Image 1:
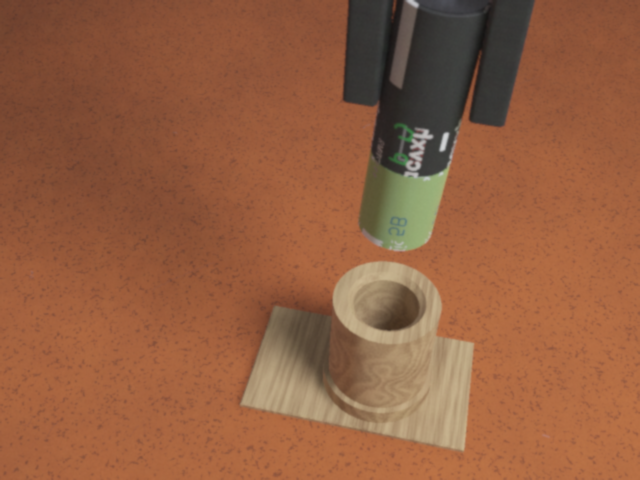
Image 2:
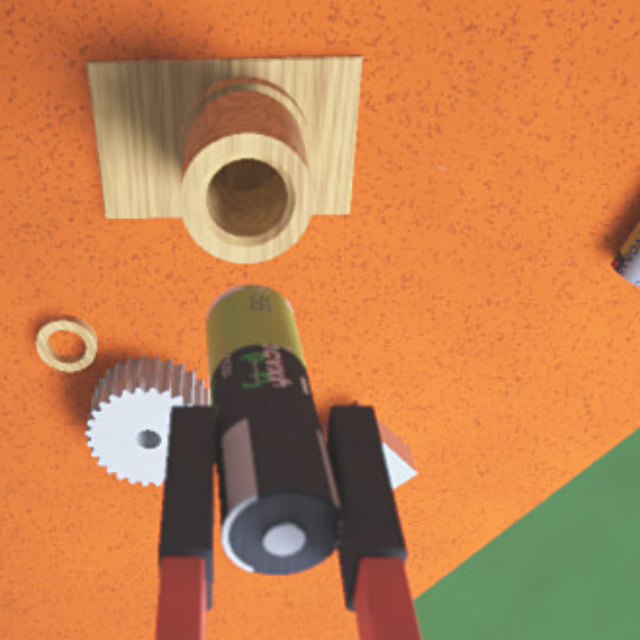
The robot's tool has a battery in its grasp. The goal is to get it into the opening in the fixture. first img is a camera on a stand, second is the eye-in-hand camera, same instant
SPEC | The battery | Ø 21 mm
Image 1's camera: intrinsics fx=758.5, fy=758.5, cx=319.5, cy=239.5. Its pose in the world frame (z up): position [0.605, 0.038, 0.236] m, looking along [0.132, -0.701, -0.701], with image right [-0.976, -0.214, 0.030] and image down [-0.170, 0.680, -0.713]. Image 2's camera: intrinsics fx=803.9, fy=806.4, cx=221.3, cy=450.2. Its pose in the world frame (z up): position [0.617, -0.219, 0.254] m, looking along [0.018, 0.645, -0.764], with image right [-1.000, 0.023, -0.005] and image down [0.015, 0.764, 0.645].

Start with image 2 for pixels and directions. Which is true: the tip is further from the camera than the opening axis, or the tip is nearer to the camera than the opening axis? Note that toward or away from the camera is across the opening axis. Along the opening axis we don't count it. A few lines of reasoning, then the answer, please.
Image 2: tip at (249, 323), opening at (246, 201)
Image 1: tip at (394, 225), opening at (387, 300)
Let g be the gap along the axis, d the offset away from image 2's camera, and s the offset to the right in image 2
s ≈ -0.7 mm
In image 2 it looks 27.3 mm out along the axis: 0.39 g + 0.92 d = 27.3
In image 1 it looks 21.3 mm out along the axis: 0.66 g - 0.75 d - 0.01 s = 21.3
Solving: g = 44.5 mm, d = 10.8 mm
=> Further
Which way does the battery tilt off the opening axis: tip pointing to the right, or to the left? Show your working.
Tip at (249, 323)
50 mm back along its center line: (271, 459)
If it were straight, that would be at (255, 463)
The difference has a component of 16.4 px to the right
At about 5.33 px/mm, that's 16.4 / 5.33 = 3.1 mm
Its back end leans asin(3.1 / 50) = 4° that way, so its tip points to the left
=> Left
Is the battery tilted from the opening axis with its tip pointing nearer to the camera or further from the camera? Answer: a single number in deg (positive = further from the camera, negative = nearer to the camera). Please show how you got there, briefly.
If it were straight, the battery would be seen about 31° from end-on
It's seen about 31° from end-on
Its back end leans 31 - 31 = 0°
=> 0
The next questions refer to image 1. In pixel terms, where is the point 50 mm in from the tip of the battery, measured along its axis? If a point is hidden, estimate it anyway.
(428, 71)
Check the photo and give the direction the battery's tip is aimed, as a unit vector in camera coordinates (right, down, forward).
[-0.09, 0.71, 0.70]
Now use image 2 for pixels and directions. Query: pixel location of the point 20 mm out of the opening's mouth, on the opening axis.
(248, 234)
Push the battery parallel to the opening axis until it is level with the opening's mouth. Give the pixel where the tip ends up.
(245, 239)
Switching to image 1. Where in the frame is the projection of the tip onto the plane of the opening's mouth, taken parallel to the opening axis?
(381, 325)
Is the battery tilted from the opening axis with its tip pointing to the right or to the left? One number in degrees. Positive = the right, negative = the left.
-4
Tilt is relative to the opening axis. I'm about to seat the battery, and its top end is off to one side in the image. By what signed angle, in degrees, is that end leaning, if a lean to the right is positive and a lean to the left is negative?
4°
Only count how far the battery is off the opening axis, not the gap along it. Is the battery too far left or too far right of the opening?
left
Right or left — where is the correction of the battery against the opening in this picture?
Right
